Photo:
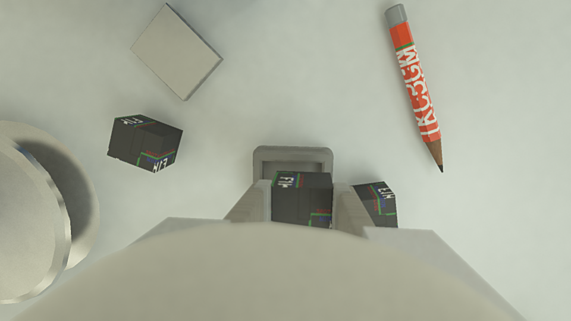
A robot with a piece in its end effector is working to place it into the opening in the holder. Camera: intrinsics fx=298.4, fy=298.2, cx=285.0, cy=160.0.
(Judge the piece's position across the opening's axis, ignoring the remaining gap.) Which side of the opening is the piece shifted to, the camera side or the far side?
The camera side, 2 mm.
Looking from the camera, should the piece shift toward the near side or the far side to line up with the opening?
Far side
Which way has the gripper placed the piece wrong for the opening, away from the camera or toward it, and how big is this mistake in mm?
Toward the camera, 2 mm.
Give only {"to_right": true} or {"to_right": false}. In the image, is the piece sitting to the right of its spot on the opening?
{"to_right": true}
